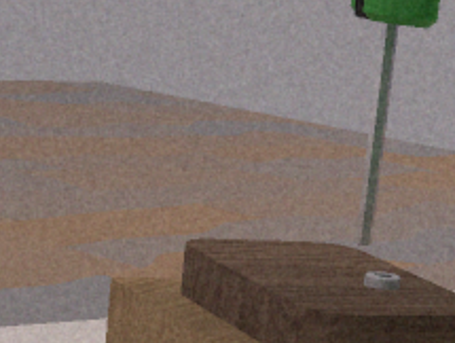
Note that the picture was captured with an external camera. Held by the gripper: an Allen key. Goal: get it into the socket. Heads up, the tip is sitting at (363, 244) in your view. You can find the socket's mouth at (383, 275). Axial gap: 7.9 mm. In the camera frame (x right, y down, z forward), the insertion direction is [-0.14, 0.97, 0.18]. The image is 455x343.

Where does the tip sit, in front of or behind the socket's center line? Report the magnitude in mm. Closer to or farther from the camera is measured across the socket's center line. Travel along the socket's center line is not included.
Can't tell exactly from this view: somewhere between 14.0 mm in front and 1.0 mm in front. I'd look again from closer, or from another side.
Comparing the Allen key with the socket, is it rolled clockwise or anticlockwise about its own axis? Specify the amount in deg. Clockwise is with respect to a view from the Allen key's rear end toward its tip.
Hard to tell from this view: probably between 54° clockwise and 4° anticlockwise. A closer look or another angle would help.
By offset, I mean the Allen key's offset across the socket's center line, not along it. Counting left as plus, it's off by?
5.9 mm
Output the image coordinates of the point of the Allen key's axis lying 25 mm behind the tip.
(375, 147)
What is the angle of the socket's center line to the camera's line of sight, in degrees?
80
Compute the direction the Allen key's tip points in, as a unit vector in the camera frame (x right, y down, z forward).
[-0.15, 0.97, 0.18]
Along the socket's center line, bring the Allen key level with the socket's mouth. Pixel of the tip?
(360, 274)
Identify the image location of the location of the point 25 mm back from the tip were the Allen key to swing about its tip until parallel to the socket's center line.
(374, 147)
